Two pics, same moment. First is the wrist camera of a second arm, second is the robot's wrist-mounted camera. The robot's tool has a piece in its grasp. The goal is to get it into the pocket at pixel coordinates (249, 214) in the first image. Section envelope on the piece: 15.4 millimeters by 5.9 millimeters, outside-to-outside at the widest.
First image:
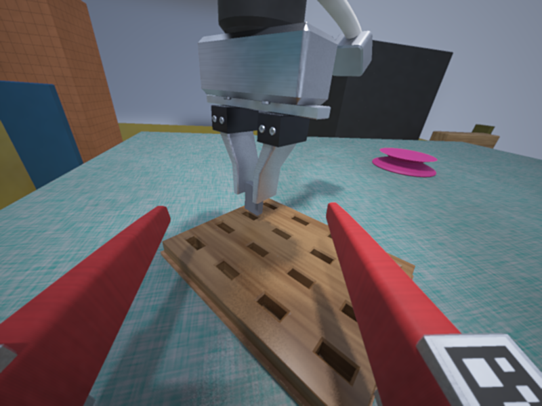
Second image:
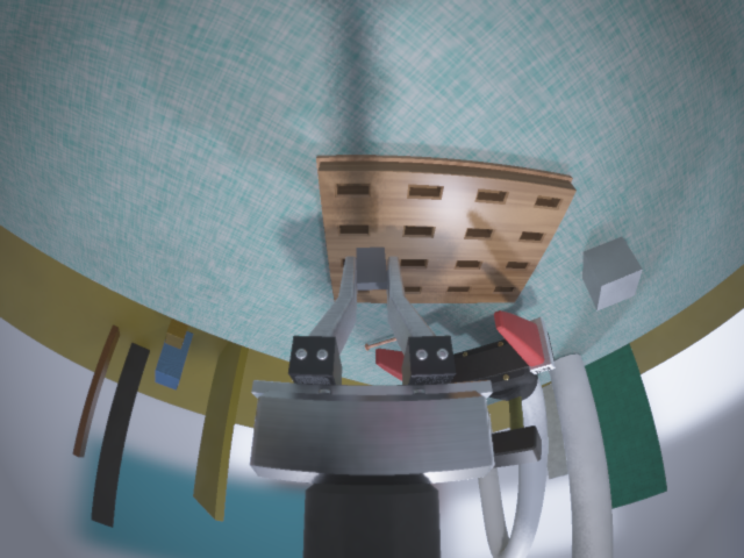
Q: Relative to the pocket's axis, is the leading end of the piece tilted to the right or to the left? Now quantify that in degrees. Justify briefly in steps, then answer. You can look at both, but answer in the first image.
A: Leading end at (253, 210)
10 mm back along its center line: (253, 200)
If it were straight, that would be at (253, 200)
The difference has a component of 0.3 px to the right
At about 1.21 px/mm, that's 0.3 / 1.21 = 0.2 mm
Its tail end leans asin(0.2 / 10) = 1° that way, so its leading end points to the left
So: left, 1°

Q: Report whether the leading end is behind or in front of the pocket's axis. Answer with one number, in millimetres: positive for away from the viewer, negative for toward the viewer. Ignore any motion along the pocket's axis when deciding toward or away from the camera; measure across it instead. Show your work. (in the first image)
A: The first image: leading end at (253, 210), pocket at (249, 214)
The second image: leading end at (370, 250), pocket at (354, 230)
Let g be the gap along the axis, d the offset away from the first image's camera, and s the offset to the right in the first image
s ≈ 2.8 mm
In the first image it looks 3.5 mm out along the axis: 0.85 g + 0.53 d = 3.5
In the second image it looks 10.6 mm out along the axis: 0.66 g - 0.49 d - 0.56 s = 10.6
Solving: g = 10.7 mm, d = -10.5 mm
So: -10.5

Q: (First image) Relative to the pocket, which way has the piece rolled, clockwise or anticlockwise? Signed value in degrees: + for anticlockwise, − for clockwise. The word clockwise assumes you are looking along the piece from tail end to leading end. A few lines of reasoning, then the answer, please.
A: Across its leading end, its midline runs from (246, 207) to (259, 214)
Matched to the pocket, that would run from (247, 207) to (259, 214)
So it's rolled about 1° anticlockwise
So: +1

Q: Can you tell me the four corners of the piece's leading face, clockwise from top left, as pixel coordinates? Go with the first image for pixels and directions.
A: (244, 208), (249, 205), (262, 213), (257, 215)

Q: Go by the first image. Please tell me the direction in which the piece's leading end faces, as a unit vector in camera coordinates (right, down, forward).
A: [-0.10, 0.86, 0.51]

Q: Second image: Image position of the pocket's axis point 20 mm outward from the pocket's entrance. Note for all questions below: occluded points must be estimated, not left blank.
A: (352, 256)

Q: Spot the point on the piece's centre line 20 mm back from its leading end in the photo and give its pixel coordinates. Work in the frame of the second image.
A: (372, 279)

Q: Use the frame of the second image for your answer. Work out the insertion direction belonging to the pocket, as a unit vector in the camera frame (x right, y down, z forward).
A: [0.00, -0.77, 0.63]

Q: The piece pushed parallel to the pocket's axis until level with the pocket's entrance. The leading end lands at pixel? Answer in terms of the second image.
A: (370, 237)

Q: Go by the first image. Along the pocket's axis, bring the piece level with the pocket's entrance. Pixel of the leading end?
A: (252, 221)
